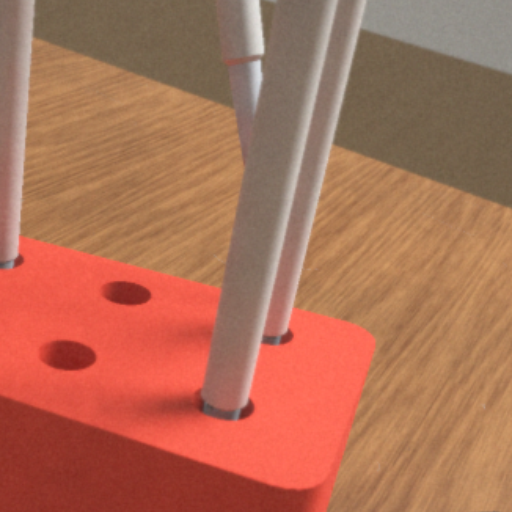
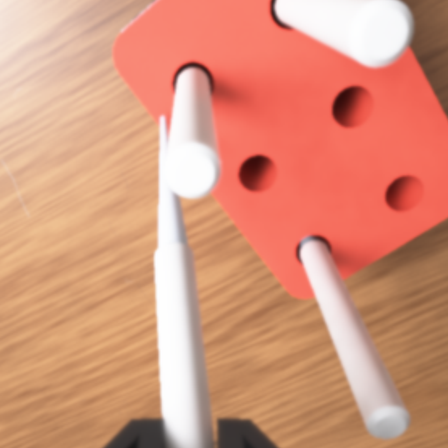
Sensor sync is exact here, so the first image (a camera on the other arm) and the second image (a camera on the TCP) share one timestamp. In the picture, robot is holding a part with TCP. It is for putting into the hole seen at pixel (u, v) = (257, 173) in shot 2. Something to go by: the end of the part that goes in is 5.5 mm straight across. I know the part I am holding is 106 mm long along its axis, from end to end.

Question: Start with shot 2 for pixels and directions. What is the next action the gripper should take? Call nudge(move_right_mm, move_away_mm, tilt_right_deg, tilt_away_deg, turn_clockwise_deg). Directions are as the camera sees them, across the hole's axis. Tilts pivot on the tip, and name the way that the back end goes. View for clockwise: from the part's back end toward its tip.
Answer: nudge(20.7, 16.2, -2, -21, 0)
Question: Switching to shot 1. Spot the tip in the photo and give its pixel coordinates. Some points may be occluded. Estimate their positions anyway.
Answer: (269, 304)
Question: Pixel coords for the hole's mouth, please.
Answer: (125, 292)
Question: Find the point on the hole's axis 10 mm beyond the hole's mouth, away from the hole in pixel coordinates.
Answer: (132, 242)
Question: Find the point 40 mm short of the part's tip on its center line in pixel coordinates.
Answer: (245, 78)
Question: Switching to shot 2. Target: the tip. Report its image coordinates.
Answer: (163, 117)
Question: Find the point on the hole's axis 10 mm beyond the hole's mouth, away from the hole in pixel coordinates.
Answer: (262, 187)
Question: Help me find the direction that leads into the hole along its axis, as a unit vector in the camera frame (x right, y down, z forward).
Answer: [0.00, -0.48, 0.88]
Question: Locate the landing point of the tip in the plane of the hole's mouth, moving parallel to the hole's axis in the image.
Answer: (163, 117)
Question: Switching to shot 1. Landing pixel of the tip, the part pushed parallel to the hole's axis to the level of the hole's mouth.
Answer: (269, 306)
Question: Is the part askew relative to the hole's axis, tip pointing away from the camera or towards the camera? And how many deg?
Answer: towards, 13°
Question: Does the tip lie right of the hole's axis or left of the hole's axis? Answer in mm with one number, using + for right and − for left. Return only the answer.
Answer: +26.0
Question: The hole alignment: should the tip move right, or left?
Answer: left
